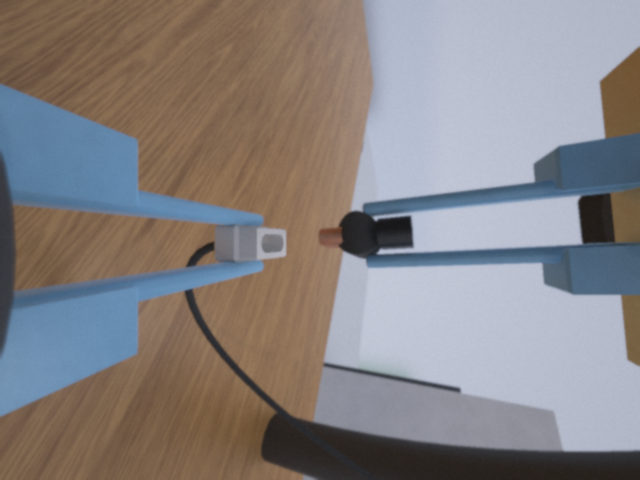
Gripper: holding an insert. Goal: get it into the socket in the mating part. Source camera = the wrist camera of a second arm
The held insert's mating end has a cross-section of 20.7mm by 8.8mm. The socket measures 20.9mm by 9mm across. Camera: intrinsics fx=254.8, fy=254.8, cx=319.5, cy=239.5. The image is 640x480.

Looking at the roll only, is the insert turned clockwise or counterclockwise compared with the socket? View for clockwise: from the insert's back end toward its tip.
clockwise
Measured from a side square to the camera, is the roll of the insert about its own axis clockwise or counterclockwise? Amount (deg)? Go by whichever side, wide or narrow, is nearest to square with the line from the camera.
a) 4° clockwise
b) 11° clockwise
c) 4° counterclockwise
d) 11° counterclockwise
b
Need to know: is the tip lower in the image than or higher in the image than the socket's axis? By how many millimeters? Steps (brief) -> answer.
Tip at (325, 239), socket at (273, 243)
Gap along the axis ≈ 19.9 mm
Pushed straight in, it lands at (291, 239)
Its miss has a component of 4.2 px toward the top of the picture
Scale that way ≈ 1.9 px/mm
Offset = 4.2 / 1.9 = 2.2 mm
Final answer: higher, 2.2 mm
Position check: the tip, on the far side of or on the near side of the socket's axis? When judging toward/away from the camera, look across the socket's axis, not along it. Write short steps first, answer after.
Tip at (325, 239), socket at (273, 243)
Gap along the axis ≈ 19.9 mm
Pushed straight in, it lands at (291, 239)
Its miss has a component of 18.3 px to the far side
Scale that way ≈ 0.93 px/mm
Offset = 18.3 / 0.93 = 19.7 mm
Final answer: far side
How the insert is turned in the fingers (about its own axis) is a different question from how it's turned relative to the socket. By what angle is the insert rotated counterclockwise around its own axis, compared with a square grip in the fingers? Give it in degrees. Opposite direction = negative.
-8
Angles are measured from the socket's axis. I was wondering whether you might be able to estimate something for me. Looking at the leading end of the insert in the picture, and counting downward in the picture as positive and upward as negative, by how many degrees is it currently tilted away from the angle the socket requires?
+4°
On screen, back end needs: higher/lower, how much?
Lower, 4°
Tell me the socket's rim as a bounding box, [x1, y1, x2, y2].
[261, 233, 283, 253]
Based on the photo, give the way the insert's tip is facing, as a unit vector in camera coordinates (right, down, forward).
[-0.93, 0.07, 0.36]
